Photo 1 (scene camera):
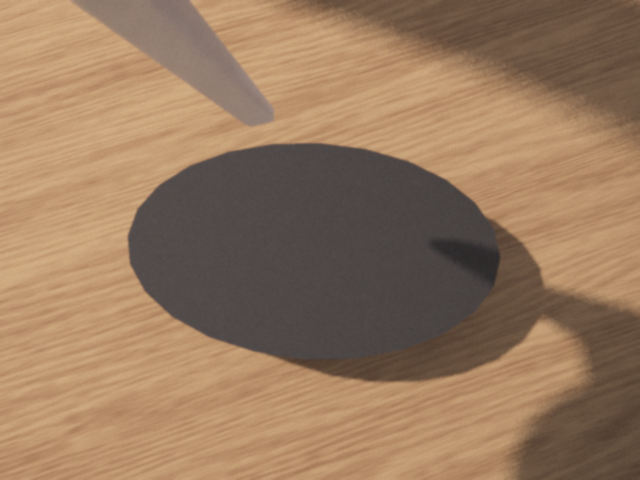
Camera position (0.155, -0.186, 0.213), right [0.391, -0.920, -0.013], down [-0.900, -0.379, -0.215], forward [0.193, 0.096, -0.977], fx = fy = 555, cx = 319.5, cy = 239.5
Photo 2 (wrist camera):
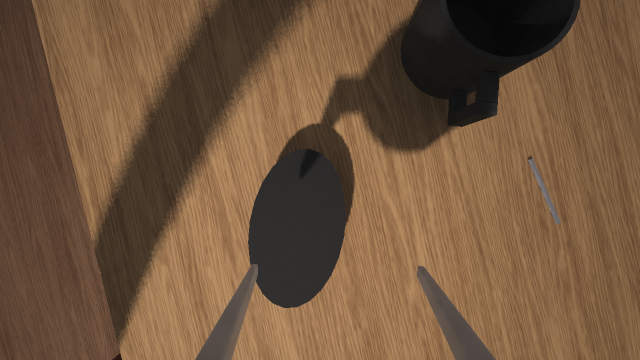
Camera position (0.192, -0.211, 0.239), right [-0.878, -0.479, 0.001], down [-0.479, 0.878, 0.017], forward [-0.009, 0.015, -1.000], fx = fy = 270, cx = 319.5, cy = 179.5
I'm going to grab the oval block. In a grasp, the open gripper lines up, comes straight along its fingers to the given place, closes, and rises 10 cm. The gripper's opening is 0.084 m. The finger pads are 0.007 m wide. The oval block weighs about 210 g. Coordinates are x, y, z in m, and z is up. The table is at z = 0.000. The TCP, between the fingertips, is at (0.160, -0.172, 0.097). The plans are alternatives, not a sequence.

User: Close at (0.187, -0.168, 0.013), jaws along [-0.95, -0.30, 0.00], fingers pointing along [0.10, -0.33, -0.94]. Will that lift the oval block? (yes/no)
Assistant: yes

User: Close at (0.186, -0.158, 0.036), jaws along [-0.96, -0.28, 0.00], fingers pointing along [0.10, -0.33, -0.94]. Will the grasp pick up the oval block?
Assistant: No

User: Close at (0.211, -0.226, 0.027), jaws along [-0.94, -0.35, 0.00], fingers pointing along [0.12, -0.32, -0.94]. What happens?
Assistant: It slips out as the fingers close.

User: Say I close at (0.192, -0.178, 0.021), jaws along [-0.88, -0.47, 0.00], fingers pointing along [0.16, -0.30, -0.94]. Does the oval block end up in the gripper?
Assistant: Yes

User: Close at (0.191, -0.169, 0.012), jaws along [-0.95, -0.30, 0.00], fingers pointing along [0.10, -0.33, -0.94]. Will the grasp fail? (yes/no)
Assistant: no

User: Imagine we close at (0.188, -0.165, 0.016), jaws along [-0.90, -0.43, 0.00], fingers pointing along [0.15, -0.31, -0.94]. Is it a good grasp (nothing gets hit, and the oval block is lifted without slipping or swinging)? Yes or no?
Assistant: Yes

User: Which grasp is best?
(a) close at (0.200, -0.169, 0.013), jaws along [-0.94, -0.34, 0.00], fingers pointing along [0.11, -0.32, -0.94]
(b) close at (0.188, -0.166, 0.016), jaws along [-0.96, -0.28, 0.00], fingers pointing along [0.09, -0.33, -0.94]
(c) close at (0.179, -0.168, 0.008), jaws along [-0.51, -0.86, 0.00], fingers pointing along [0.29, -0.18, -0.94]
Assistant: (b)

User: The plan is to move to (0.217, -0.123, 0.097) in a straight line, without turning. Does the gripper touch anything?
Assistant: No

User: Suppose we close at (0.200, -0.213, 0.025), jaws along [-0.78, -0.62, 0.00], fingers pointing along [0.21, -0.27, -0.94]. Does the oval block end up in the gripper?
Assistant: No

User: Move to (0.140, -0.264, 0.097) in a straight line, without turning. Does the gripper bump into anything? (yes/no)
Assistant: no

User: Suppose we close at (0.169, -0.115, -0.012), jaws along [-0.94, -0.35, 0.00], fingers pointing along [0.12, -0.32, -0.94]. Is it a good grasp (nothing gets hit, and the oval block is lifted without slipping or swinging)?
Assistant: No.

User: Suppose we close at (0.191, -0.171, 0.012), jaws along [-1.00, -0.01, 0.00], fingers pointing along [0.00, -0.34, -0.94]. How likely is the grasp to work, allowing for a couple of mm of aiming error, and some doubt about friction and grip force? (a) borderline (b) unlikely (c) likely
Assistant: a
